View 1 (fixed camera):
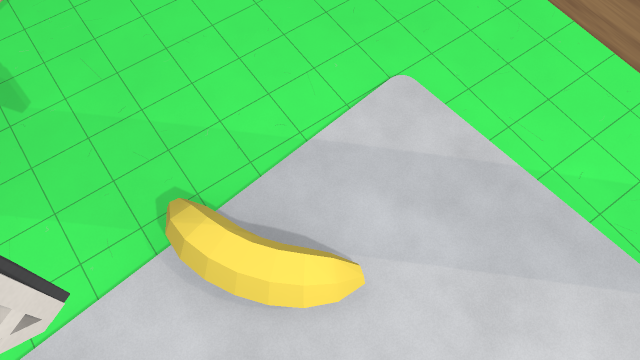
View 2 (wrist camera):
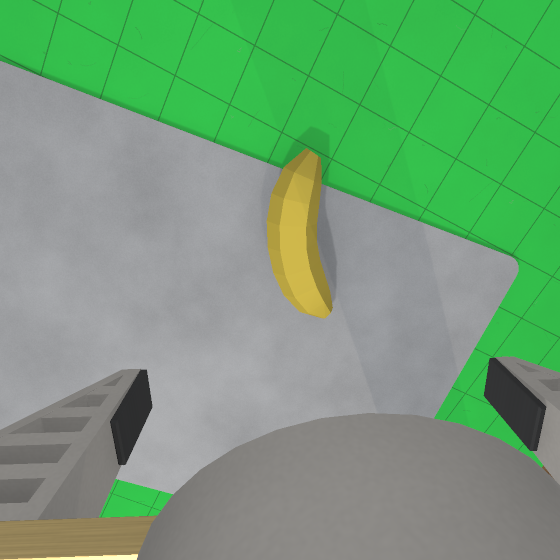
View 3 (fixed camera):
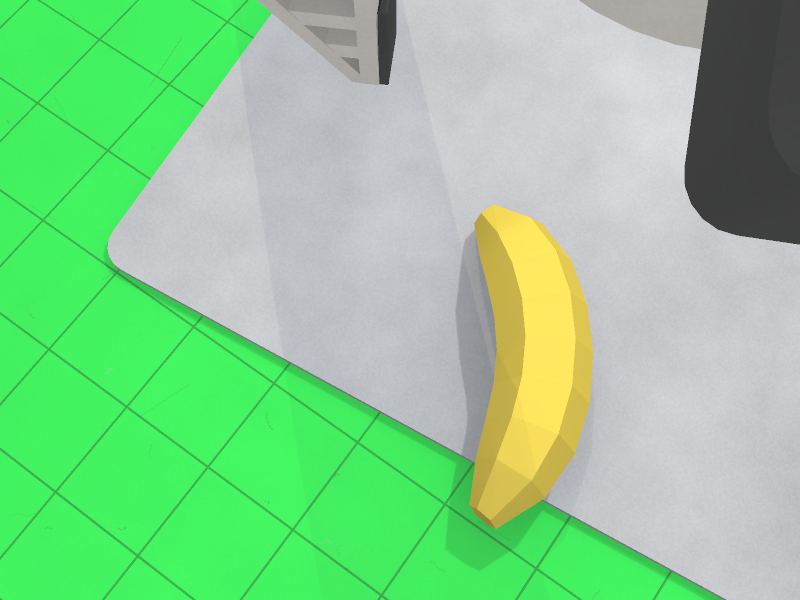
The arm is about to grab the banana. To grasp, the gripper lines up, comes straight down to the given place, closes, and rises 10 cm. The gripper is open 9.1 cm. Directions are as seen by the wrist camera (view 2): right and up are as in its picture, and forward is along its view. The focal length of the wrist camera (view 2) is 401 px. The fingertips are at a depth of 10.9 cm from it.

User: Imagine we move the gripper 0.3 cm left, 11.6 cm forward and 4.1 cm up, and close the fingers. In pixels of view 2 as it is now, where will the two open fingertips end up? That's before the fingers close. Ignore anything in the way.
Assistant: [211, 259] and [373, 253]

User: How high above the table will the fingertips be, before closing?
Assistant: 2.5 cm

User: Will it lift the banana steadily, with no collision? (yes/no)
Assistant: no

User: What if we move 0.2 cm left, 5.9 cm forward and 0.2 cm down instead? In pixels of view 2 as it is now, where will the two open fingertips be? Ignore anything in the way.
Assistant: [191, 354] and [409, 347]

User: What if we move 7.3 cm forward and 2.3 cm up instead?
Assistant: [202, 293] and [402, 287]
